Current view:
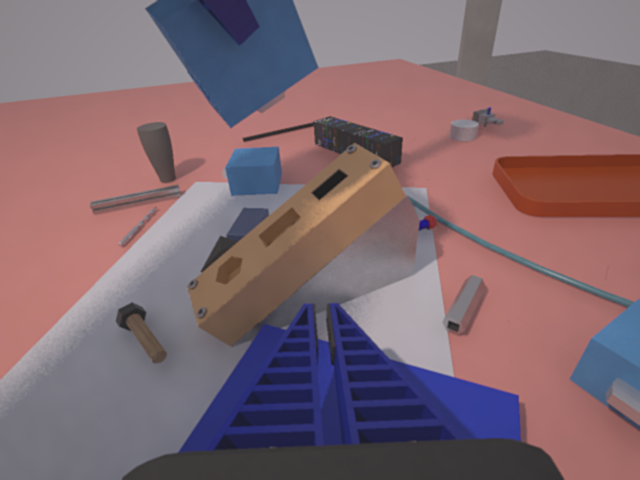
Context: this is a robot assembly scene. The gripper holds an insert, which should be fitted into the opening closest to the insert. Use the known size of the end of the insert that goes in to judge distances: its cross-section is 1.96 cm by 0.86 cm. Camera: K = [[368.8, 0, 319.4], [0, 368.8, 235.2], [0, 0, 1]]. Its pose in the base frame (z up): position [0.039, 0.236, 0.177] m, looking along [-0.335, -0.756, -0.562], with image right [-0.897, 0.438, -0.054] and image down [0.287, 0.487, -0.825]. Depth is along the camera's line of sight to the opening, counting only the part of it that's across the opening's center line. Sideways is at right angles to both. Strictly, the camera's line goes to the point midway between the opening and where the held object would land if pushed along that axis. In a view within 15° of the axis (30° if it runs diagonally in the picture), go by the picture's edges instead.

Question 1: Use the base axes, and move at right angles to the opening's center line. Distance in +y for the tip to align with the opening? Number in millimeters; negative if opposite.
+9.5
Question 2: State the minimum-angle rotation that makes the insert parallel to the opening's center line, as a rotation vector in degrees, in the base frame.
[7, 5, -4]
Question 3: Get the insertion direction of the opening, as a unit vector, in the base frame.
[-0.48, 0.00, -0.88]
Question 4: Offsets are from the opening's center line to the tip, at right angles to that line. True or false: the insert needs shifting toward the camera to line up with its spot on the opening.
True
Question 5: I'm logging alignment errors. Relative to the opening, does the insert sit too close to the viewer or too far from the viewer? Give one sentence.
It sits too far from the viewer.
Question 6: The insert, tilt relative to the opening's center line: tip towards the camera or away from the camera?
away
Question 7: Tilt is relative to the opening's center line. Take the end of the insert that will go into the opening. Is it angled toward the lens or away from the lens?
Away from the lens
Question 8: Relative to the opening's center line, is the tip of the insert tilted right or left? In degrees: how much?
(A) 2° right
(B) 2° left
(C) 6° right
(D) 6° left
D
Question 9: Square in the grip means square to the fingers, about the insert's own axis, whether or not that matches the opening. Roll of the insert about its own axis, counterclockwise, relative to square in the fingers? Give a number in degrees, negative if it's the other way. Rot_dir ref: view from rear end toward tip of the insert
+1
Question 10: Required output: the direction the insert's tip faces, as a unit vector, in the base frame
[-0.40, -0.14, -0.91]
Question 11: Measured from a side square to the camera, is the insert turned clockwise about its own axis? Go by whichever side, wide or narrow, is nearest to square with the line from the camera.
no
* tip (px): [270, 103]
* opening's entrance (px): [329, 184]
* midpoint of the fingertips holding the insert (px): [237, 36]
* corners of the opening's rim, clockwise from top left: [311, 192], [338, 169], [347, 175], [319, 199]
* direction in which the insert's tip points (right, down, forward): [0.34, 0.57, 0.75]
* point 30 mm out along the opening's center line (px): [303, 147]
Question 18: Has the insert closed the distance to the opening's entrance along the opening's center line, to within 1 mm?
no
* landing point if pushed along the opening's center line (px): [322, 178]
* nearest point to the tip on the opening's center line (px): [276, 107]
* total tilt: 10°
